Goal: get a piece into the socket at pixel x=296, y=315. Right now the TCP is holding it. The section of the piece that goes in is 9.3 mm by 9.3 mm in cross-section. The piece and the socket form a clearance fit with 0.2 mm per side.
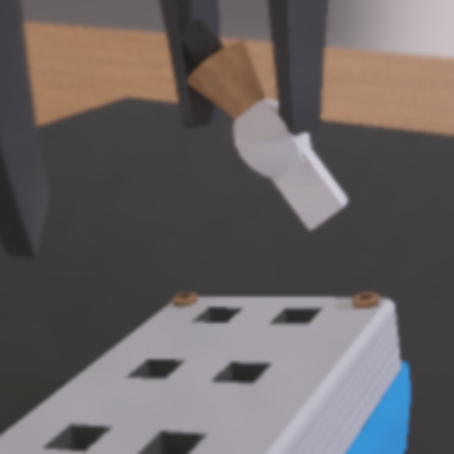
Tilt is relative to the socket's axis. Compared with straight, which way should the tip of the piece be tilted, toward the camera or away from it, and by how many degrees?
Away from the camera, 13°
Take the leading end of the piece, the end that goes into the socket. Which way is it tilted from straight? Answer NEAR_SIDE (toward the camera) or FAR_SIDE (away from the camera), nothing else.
NEAR_SIDE
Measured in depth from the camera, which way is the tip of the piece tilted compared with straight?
Toward the camera
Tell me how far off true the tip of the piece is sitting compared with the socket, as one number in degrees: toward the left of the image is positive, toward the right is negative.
-29°
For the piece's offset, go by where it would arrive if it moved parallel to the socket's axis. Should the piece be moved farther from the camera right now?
No
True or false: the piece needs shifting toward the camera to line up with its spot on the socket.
True
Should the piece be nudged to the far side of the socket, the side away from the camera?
No
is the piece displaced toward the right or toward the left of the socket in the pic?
toward the right
